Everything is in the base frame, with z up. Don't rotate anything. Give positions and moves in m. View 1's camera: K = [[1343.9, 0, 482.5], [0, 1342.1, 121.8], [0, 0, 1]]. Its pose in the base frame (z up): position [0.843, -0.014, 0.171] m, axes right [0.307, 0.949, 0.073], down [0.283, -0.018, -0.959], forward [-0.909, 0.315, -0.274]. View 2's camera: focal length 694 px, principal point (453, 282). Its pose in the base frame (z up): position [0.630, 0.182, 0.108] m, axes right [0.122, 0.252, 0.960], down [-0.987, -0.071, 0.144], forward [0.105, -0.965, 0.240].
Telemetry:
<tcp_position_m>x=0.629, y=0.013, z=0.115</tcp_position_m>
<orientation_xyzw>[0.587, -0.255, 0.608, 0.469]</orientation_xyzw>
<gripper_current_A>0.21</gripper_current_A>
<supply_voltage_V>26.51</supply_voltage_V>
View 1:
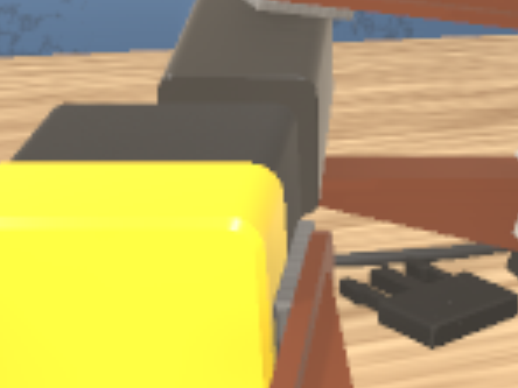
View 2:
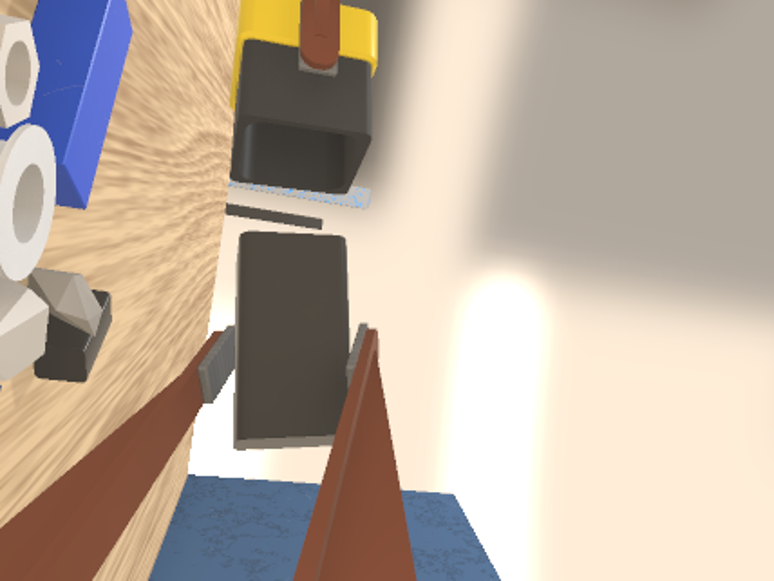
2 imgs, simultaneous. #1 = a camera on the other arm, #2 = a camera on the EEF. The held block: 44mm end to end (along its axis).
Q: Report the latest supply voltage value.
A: 26.51 V

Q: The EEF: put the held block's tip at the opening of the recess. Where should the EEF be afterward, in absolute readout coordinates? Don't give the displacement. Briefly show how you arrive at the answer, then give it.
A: Now at x=0.629, y=0.013, z=0.115
Move by x=0.025, y=-0.011, z=-0.001
x: 0.629 + 0.025 = 0.654
y: 0.013 - 0.011 = 0.002
z: 0.115 - 0.001 = 0.114
So: x=0.654, y=0.002, z=0.114
